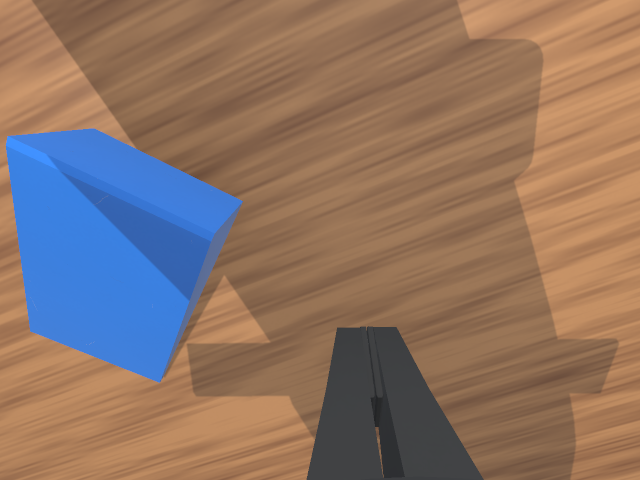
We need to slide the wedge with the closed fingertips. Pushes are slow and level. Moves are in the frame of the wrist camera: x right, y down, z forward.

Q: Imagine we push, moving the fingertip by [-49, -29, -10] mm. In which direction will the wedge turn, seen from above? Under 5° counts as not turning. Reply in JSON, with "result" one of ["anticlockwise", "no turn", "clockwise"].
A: {"result": "anticlockwise"}

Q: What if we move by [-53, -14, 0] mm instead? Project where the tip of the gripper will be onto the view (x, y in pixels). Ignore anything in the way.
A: [177, 293]
